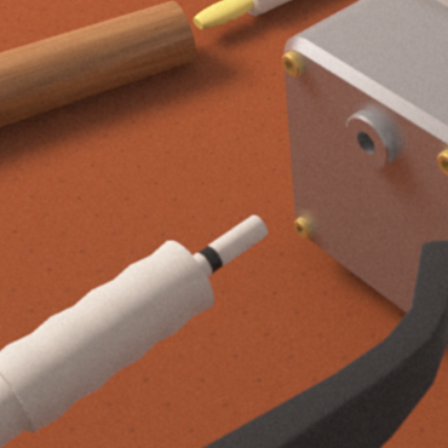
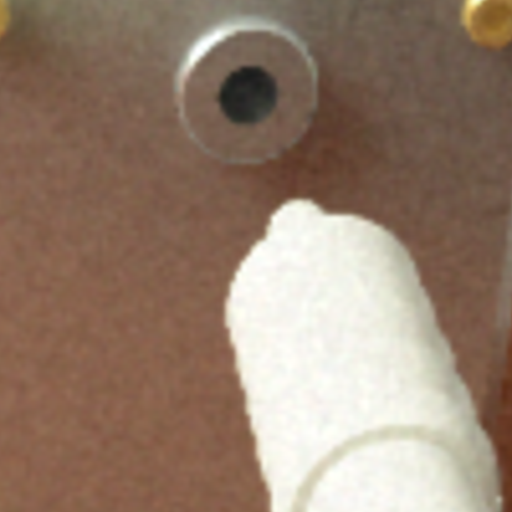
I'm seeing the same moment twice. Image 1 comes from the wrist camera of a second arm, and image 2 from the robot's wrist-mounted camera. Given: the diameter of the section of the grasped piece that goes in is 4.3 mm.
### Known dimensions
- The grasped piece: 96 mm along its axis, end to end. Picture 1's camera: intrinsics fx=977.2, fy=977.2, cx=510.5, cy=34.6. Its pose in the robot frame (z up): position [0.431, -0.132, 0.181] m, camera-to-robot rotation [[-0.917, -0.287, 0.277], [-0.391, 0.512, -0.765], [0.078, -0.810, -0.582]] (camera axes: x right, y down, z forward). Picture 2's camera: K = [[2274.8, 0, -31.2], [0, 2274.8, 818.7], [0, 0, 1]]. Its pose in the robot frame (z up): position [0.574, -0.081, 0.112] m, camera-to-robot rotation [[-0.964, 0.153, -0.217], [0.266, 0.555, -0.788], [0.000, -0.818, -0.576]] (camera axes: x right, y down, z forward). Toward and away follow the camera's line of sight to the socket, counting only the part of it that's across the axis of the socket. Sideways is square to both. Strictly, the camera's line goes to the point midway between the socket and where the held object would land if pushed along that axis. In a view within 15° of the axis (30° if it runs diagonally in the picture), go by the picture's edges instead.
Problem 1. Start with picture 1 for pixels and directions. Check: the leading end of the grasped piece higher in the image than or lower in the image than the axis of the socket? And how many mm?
Lower, 1.5 mm
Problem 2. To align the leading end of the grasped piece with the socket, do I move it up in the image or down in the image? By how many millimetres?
Up, 1.5 mm
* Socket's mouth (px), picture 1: x=365, y=142
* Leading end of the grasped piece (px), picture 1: x=259, y=225
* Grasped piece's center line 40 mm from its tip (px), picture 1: x=44, y=374
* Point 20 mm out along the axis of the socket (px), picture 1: x=285, y=197
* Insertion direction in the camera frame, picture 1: [0.62, -0.42, 0.66]
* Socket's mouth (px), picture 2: x=248, y=96
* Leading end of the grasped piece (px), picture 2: x=298, y=228
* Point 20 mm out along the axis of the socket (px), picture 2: x=275, y=180
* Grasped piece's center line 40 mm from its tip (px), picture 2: x=380, y=478
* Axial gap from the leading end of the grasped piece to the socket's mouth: 26.7 mm
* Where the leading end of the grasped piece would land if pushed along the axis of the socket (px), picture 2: x=260, y=110
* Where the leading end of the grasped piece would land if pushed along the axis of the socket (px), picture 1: x=369, y=149
